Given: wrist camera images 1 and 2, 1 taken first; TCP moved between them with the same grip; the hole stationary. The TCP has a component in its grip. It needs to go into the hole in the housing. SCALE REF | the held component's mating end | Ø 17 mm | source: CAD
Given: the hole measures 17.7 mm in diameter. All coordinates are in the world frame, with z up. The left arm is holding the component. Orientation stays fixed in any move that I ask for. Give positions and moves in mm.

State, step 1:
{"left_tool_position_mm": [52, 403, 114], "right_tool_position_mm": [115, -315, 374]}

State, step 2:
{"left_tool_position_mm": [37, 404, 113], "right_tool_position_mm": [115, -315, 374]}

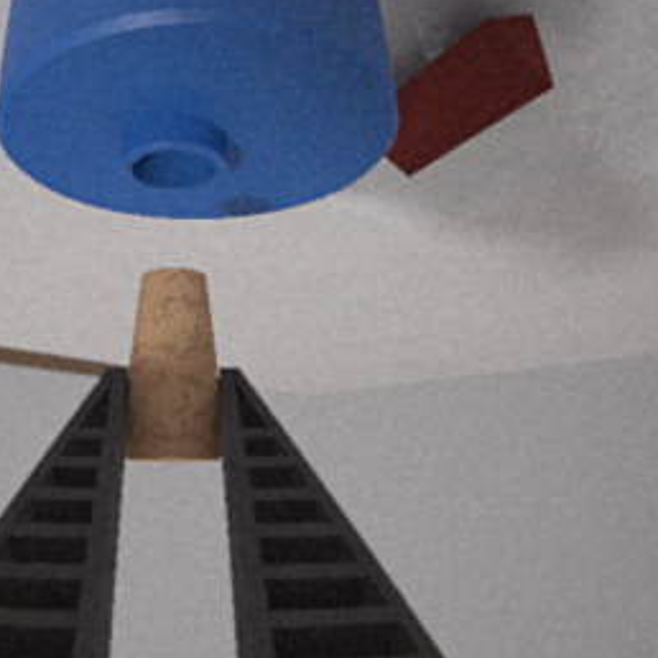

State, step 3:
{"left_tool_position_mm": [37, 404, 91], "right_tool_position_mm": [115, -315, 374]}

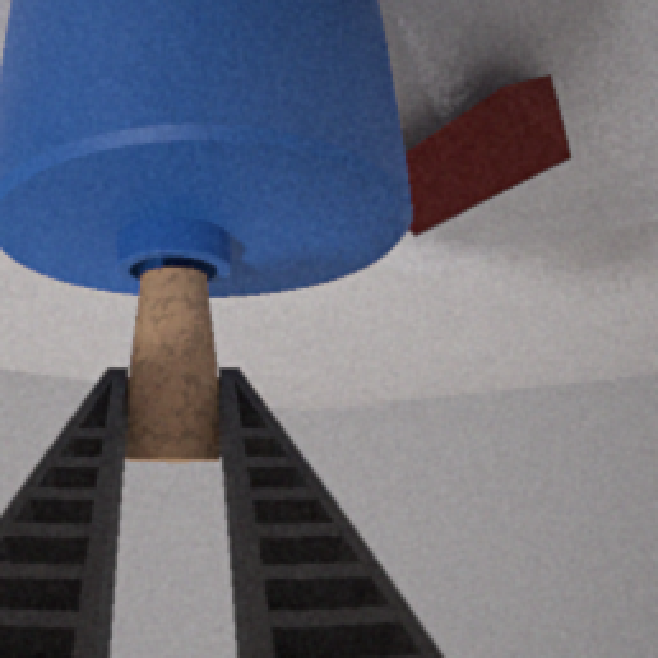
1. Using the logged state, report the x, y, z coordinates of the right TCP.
[115, -315, 374]
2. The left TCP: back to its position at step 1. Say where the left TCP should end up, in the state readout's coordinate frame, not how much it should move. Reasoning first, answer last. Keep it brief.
Now at [37, 404, 91]
Move by [15, -1, 23]
x: 37 + 15 = 52
y: 404 - 1 = 403
z: 91 + 23 = 114
=> [52, 403, 114]
